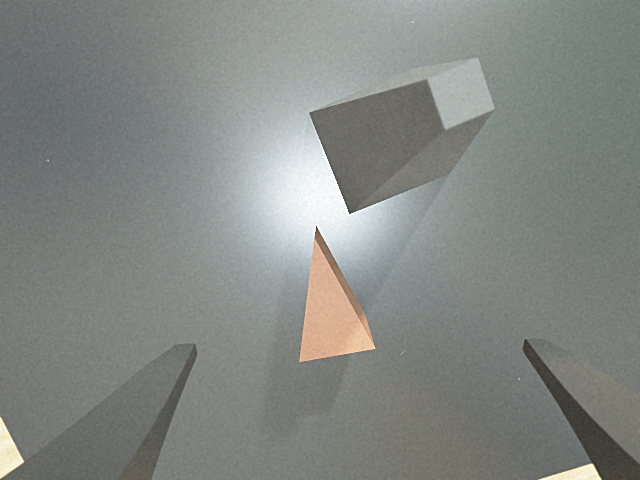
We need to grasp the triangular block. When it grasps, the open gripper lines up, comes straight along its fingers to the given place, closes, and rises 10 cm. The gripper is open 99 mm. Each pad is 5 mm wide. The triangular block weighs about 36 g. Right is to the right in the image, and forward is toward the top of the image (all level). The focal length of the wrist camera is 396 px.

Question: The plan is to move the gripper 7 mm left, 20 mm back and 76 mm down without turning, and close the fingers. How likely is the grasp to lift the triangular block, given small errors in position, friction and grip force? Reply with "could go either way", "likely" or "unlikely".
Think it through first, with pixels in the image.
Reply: Open fingertips: (232, 322) and (430, 319)
Their height above the table: 18 mm
Way in: clear.
The fingers overlap it by 27 mm from their tips.
Width at the pads: 33 mm
Once gripped, the pads press on it head-on.
Weight: about 36 g
Center of mass: (329, 301)
The pads can hold that.
Answer: likely

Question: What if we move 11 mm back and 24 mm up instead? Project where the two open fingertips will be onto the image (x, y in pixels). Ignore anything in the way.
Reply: (167, 430) and (569, 426)

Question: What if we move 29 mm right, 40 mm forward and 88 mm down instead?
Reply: (305, 199) and (500, 196)
